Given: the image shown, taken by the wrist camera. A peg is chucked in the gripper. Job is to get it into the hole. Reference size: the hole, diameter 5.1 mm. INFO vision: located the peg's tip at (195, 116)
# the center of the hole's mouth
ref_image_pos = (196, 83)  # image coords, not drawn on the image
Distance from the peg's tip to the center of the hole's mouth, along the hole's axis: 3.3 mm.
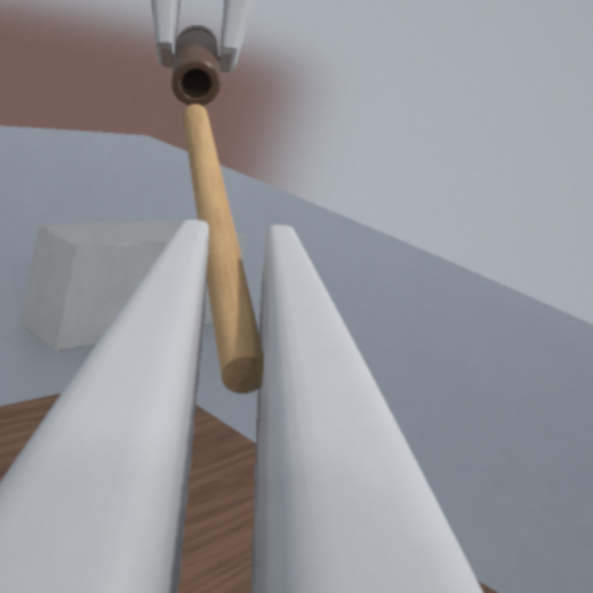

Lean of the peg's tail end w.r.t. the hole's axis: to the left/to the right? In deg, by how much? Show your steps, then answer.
Tip at (195, 116)
50 mm back along its center line: (224, 268)
If it were straight, that would be at (193, 269)
The difference has a component of 31.0 px to the right
At about 9.49 px/mm, that's 31.0 / 9.49 = 3.3 mm
Its tail end leans asin(3.3 / 50) = 4° that way, so its tip points to the left
Answer: right, 4 deg

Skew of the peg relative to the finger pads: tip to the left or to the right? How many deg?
left, 8 deg

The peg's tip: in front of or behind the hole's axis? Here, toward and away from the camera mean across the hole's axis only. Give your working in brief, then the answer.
Tip at (195, 116), hole at (196, 83)
Gap along the axis ≈ 3.3 mm
Pushed straight in, it lands at (195, 109)
Its miss has a component of 26.0 px away from the viewer
Scale that way ≈ 5.76 px/mm
Offset = 26.0 / 5.76 = 4.5 mm
Answer: behind

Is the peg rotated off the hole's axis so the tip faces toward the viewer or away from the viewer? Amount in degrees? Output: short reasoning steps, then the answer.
If it were straight, the peg would be seen about 19° from end-on
It's seen about 19° from end-on
Its tail end leans 19 - 19 = 0°
Answer: 0 deg

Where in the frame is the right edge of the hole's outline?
(211, 84)

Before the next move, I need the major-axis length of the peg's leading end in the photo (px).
25 px

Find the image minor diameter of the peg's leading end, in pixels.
23 px

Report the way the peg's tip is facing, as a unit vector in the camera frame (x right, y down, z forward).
[-0.09, -0.49, 0.87]
